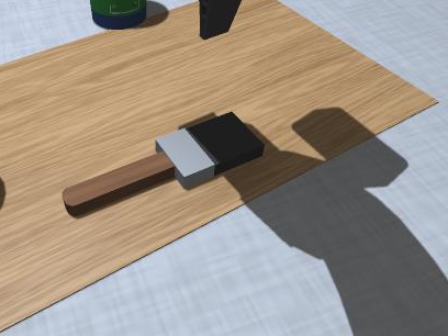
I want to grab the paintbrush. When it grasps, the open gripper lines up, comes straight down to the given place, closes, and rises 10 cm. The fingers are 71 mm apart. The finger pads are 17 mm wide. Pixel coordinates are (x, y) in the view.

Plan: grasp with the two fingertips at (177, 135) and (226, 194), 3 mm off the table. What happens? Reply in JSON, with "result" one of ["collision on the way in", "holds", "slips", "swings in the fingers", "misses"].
{"result": "holds"}
